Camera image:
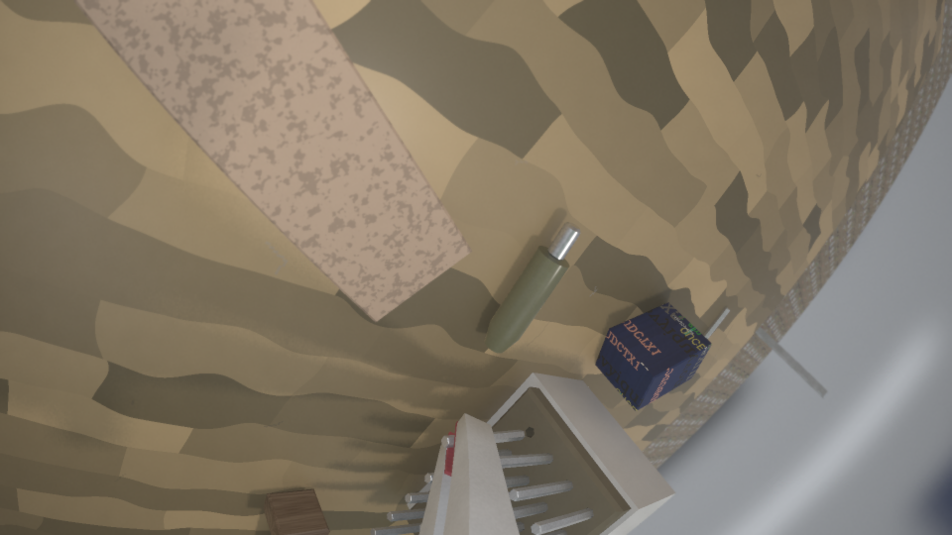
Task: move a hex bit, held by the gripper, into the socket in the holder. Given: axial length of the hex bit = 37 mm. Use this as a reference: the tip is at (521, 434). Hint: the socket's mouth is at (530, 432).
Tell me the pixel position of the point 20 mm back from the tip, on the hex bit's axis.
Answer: (482, 438)
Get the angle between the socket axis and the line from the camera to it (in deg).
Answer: 35
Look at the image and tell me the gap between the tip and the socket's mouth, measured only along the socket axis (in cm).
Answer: 0.58
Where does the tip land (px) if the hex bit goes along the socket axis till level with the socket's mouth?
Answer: (530, 434)
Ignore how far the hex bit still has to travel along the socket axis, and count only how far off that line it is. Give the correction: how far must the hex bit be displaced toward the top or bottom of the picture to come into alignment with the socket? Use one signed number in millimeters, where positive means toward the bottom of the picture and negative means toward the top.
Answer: -0.9 mm
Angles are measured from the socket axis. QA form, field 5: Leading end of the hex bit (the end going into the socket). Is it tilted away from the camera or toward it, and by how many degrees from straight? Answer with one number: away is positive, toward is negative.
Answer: -4°
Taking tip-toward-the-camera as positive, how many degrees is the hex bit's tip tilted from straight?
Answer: 4 degrees
